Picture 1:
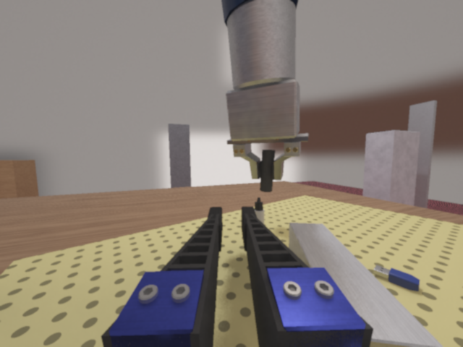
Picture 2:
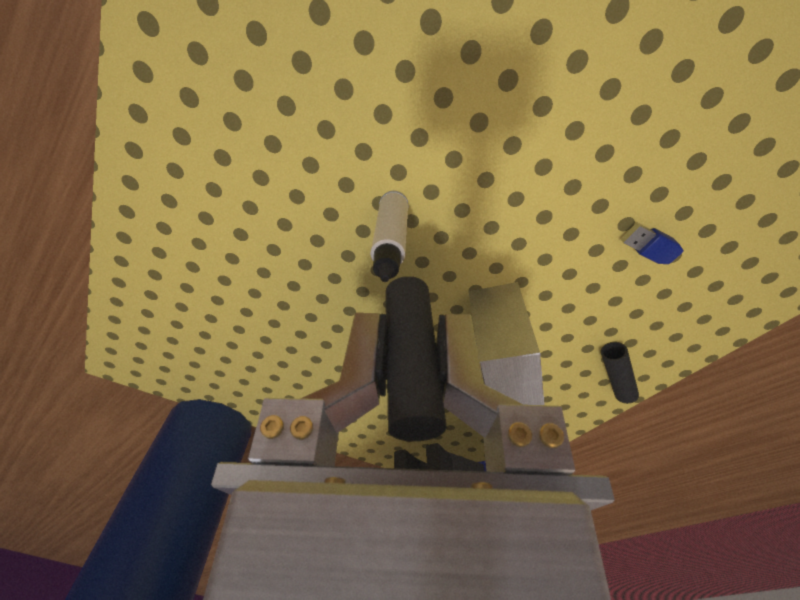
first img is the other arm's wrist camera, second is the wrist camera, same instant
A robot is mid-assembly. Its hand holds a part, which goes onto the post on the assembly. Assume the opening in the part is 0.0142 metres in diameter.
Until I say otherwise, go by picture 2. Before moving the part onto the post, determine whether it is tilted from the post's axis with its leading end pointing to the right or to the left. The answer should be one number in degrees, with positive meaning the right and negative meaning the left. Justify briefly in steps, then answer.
Leading end at [407, 291]
50 mm back along its center line: [415, 409]
If it were straight, that would be at [401, 400]
The difference has a component of 15.6 px to the right
At about 3.38 px/mm, that's 15.6 / 3.38 = 4.6 mm
Its tail end leans asin(4.6 / 50) = 5° that way, so its leading end points to the left
=> -5

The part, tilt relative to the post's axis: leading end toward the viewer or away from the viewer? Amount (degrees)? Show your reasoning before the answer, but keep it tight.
If it were straight, the part would be seen about 39° from end-on
It's seen about 45° from end-on
Its tail end leans 45 - 39 = 6° away from the viewer, so its leading end points toward the viewer
=> toward, 6 degrees

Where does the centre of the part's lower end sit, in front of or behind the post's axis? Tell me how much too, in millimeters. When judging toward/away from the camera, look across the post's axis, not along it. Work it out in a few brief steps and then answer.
Picture 2: leading end at [407, 291], post at [384, 278]
Picture 1: leading end at [265, 190], post at [258, 197]
Let g be the gap along the axis, d the offset away from picture 2's camera, and s the offset to the right in picture 2
s ≈ 9.4 mm
In picture 2 it looks 3.9 mm out along the axis: 0.61 g + 0.79 d - 0.04 s = 3.9
In picture 1 it looks 9.9 mm out along the axis: 0.97 g - 0.21 d - 0.08 s = 9.9
Solving: g = 10.4 mm, d = -2.6 mm
=> in front, 2.6 mm

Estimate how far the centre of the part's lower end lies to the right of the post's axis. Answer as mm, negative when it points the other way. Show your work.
Leading end at [407, 291], post at [384, 278]
Gap along the axis ≈ 10.4 mm
Pushed straight on, it lands at [407, 275]
Its miss has a component of 22.7 px to the right
Scale that way ≈ 2.41 px/mm
Offset = 22.7 / 2.41 = 9.4 mm
=> 9.4
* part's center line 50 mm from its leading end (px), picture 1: [268, 154]
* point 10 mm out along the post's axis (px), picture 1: [258, 190]
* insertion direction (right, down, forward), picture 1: [0.01, 1.00, 0.09]
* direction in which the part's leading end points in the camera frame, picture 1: [-0.02, 0.98, 0.22]
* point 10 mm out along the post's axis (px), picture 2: [382, 293]
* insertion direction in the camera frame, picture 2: [0.04, -0.65, 0.76]
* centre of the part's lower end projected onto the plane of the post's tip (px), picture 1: [265, 197]
